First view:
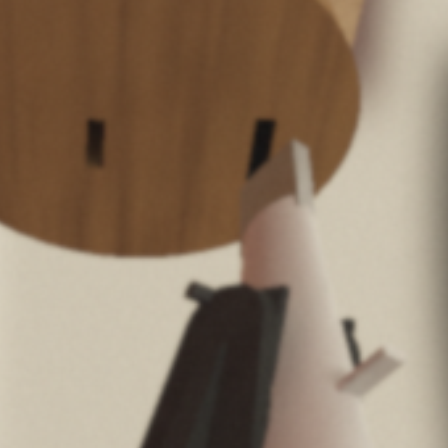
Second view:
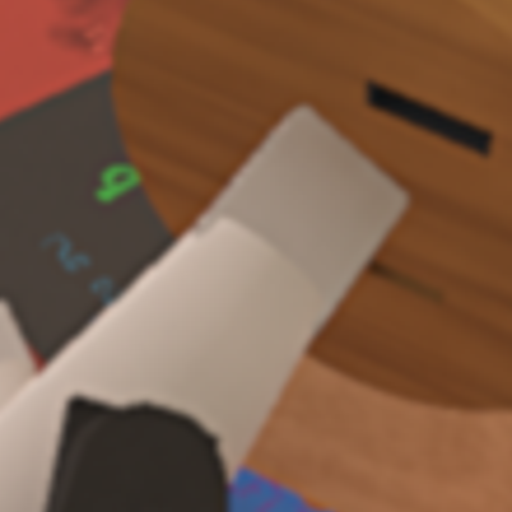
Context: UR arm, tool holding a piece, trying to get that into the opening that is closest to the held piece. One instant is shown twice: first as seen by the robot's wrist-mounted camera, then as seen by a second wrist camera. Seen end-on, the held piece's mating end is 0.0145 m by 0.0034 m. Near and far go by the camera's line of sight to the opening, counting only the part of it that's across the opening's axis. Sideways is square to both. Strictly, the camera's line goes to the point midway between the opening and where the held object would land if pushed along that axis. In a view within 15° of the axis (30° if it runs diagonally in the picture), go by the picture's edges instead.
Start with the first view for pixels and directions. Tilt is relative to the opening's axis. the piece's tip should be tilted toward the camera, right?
yes
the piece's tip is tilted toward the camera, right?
no
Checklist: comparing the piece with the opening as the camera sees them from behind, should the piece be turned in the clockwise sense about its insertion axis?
No
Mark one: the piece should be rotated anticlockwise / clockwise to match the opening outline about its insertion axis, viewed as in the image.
anticlockwise
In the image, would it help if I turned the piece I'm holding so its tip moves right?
No
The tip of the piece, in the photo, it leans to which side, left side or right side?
right
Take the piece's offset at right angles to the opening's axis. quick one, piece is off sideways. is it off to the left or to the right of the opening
to the right
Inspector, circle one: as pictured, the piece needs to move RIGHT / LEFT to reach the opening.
Left
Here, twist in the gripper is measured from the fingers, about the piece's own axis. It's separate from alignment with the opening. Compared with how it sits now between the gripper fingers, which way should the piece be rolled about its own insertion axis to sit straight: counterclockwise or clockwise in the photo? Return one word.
clockwise
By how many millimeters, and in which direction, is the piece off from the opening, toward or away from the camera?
3 mm toward the camera
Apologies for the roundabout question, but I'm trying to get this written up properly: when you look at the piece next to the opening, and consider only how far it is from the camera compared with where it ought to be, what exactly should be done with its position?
Move it farther from the camera
